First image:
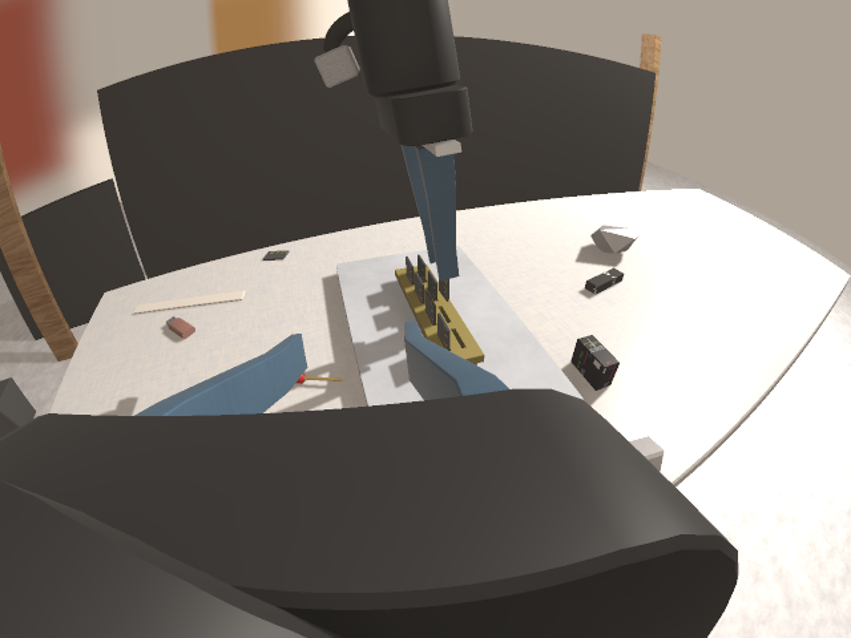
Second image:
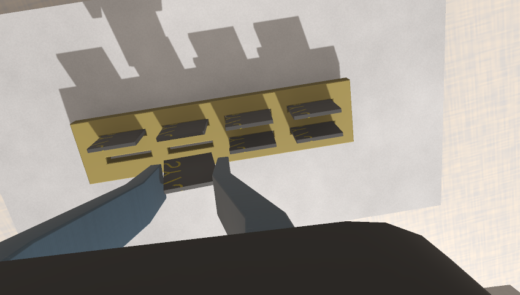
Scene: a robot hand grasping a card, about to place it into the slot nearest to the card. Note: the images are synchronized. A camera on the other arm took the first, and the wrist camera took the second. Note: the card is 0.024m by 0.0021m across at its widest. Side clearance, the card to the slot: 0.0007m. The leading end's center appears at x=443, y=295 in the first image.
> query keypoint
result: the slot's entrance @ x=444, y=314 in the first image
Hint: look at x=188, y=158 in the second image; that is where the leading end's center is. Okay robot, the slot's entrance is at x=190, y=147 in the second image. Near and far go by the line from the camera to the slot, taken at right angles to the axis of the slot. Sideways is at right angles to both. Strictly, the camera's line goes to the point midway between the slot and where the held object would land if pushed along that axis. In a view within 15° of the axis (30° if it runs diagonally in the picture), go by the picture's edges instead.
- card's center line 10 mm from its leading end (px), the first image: x=444, y=284
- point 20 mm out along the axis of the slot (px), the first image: x=444, y=294
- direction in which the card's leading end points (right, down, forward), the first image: [-0.01, 0.90, 0.44]
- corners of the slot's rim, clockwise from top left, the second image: x=166, y=147, x=212, y=140, x=213, y=146, x=168, y=153
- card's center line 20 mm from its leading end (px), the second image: x=190, y=174
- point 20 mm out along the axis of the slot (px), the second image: x=185, y=160
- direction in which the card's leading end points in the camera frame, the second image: [-0.23, -0.36, 0.90]
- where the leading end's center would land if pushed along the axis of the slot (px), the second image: x=192, y=146
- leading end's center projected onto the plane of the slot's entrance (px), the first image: x=443, y=313
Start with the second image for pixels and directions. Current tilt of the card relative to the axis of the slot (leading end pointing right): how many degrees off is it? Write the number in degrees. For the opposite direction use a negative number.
-10
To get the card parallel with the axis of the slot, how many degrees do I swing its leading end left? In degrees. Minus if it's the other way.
-10
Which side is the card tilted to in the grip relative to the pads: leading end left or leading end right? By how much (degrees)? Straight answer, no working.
left, 10°
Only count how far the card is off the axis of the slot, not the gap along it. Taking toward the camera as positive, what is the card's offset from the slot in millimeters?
1 mm
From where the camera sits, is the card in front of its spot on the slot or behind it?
in front
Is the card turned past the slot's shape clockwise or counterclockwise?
clockwise
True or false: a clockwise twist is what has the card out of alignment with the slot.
True
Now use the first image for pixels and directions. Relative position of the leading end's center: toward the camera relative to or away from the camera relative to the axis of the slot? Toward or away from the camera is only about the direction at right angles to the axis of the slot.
away
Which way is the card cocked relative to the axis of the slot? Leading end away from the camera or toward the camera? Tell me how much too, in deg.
toward, 10°
